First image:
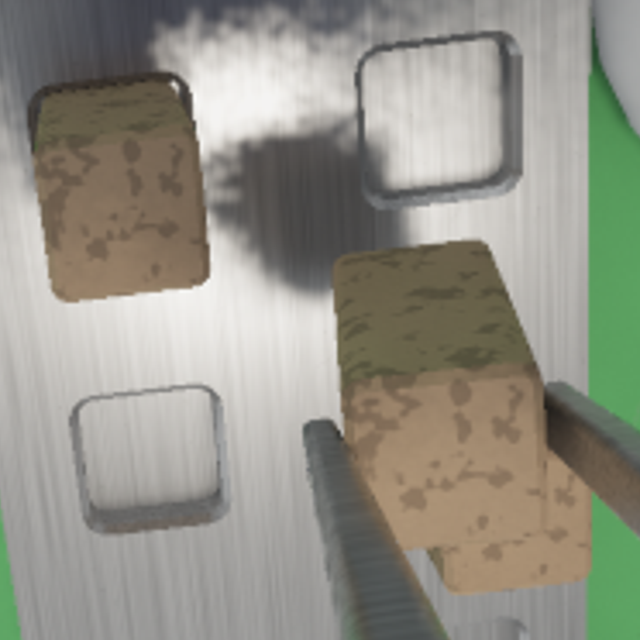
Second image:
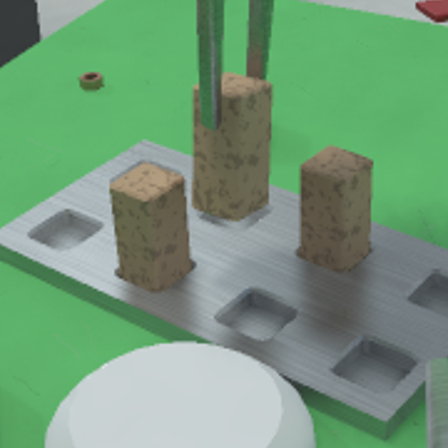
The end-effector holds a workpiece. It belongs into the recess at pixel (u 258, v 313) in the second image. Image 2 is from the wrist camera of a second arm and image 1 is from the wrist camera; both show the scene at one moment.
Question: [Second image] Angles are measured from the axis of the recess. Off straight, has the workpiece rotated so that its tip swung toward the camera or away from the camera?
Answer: Toward the camera
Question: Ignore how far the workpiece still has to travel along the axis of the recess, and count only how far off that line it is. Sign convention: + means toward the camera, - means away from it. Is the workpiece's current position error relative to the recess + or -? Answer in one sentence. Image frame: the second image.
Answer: The error is -.
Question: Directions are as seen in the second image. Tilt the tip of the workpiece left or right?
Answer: Right
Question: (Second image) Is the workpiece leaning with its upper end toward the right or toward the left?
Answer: Its upper end is leaning toward the right.
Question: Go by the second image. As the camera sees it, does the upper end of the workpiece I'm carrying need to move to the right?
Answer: No
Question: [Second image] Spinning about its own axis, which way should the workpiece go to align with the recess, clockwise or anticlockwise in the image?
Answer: It should go clockwise.
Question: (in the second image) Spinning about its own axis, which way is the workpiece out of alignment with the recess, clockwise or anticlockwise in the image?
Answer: It's out anticlockwise.
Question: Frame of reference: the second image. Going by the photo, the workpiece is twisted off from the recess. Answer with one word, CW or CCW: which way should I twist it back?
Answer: CW
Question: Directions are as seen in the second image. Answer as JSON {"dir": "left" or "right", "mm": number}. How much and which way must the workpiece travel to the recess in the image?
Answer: {"dir": "right", "mm": 7}
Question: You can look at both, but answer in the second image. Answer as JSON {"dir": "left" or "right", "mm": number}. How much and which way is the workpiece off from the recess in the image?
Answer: {"dir": "left", "mm": 7}
